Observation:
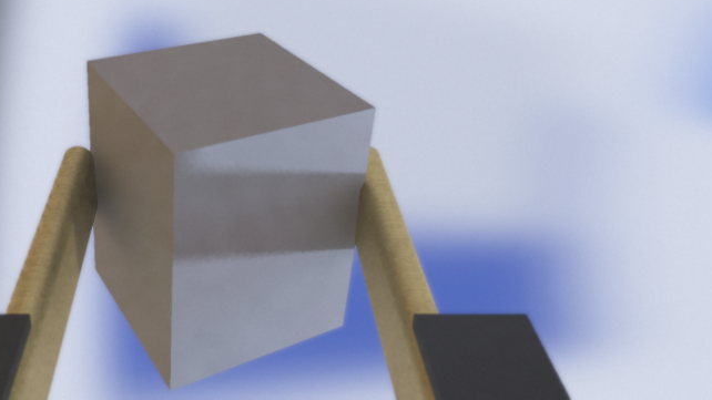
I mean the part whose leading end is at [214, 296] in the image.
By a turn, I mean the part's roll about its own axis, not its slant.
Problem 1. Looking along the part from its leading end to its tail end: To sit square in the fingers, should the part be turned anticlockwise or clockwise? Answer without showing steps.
anticlockwise
